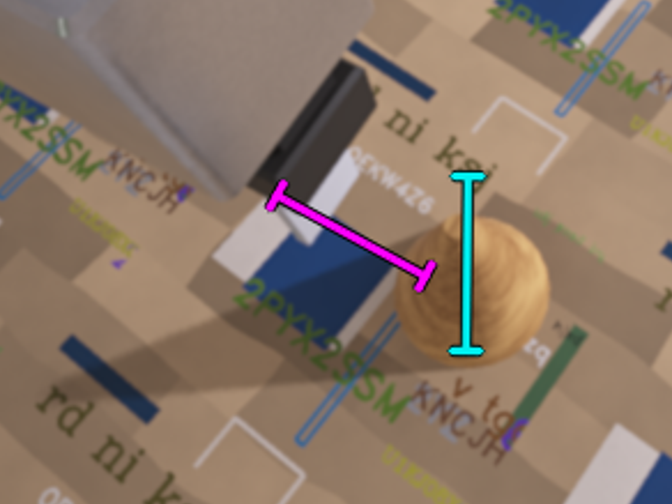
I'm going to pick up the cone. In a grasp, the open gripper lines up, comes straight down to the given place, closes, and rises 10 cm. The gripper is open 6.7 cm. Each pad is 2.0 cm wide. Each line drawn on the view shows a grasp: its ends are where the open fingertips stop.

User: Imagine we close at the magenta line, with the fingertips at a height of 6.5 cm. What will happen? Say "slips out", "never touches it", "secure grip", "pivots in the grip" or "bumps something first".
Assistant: bumps something first
